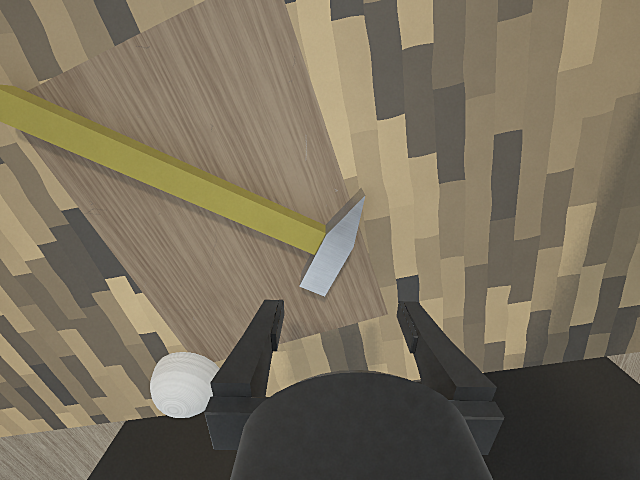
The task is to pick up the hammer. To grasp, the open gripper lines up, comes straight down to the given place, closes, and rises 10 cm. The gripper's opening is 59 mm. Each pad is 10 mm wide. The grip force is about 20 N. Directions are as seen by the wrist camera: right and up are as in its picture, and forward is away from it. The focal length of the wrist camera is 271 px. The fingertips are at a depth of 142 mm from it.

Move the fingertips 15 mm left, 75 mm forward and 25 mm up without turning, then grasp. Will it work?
Yes

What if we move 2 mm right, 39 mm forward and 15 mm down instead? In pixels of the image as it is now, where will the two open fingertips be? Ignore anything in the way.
[295, 314] and [383, 315]

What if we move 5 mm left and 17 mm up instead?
[275, 273] and [388, 274]
